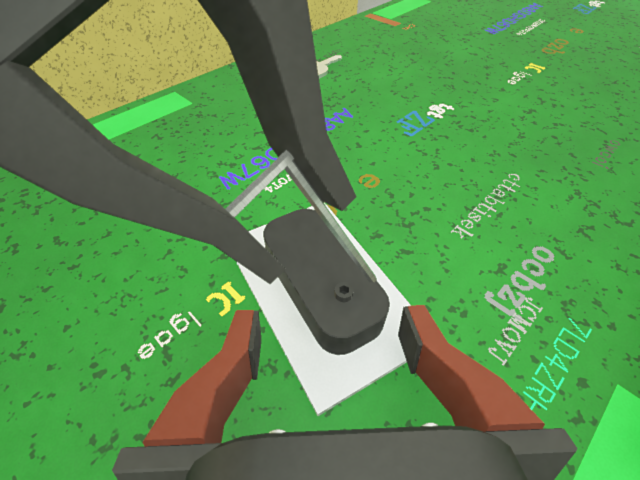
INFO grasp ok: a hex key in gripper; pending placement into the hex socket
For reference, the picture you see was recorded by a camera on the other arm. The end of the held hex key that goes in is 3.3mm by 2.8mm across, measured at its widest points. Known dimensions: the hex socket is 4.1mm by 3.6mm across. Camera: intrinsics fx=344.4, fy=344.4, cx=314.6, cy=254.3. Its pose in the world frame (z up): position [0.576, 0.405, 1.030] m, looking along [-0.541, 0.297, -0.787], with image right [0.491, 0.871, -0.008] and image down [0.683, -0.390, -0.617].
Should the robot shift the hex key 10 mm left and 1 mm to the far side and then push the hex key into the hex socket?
No. Swing the hex key's tail end 30.3 deg right, pivoting on its tip. Twist it 8.5 deg clockwise, as seen from its tail end. Then make that move, and slide it straight in.

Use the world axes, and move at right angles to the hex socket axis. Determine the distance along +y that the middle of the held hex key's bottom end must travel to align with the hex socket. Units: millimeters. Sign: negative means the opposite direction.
-7

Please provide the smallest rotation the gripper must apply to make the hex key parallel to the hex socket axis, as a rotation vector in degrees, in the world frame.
[-24, 19, 0]

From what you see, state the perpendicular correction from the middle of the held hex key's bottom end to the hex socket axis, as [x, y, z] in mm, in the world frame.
[-7.0, -6.7, 0.0]

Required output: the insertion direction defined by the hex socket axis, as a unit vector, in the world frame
[0.00, 0.00, -1.00]
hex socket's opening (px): [344, 289]
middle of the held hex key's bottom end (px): [373, 279]
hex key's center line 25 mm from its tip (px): [339, 234]
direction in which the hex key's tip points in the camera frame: [0.51, 0.59, 0.63]
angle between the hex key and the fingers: 0.0 deg
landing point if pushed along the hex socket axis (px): [369, 296]
